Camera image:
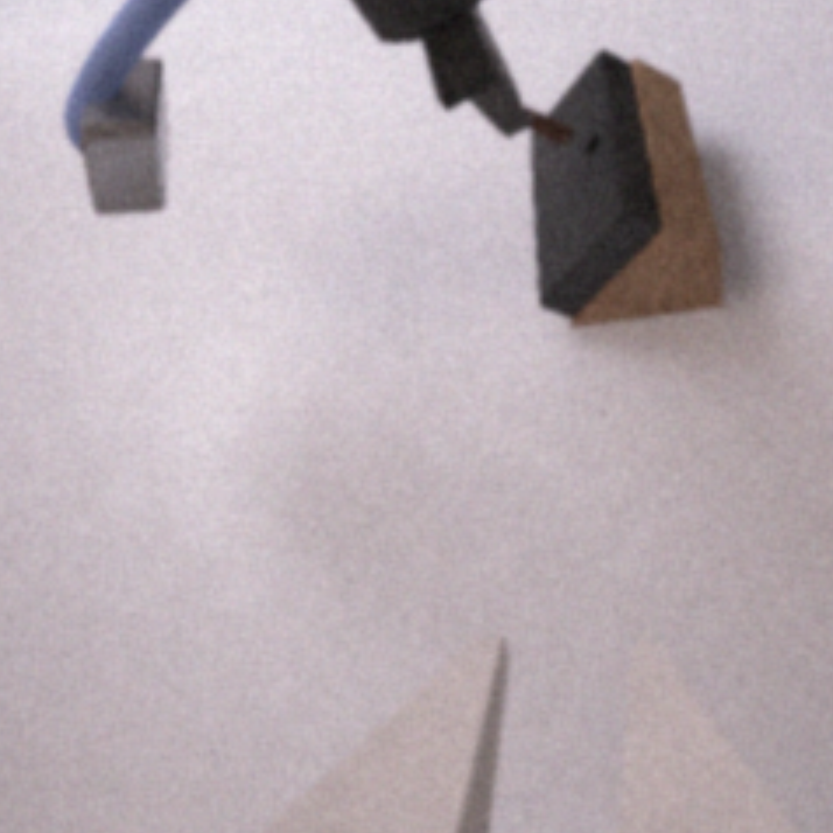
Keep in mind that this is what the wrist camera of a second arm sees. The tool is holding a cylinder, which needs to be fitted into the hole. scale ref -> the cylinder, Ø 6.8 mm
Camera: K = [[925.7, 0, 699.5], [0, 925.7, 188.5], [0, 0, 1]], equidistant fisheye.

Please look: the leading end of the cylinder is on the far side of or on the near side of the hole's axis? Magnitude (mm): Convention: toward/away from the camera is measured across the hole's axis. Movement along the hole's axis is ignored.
Can't tell exactly from this view: probably between 3 mm to the near side and 10 mm to the far side. I'd look again from closer, or from another side.

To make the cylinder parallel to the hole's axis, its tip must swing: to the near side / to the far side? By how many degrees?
Hard to tell from this view: probably between 31.0° to the near side and 12.0° to the far side. A closer look or another angle would help.

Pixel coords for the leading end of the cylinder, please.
[566, 136]

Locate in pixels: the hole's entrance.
[592, 143]

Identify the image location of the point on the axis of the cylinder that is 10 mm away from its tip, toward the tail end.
[543, 125]

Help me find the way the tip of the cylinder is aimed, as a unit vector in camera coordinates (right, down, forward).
[0.66, 0.33, 0.68]

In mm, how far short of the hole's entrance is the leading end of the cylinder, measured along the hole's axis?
9 mm

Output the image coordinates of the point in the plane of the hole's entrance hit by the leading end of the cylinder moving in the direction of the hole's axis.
[587, 146]

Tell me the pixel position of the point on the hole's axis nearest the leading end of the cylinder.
[571, 134]

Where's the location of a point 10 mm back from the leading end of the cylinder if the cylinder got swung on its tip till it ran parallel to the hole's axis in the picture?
[541, 124]
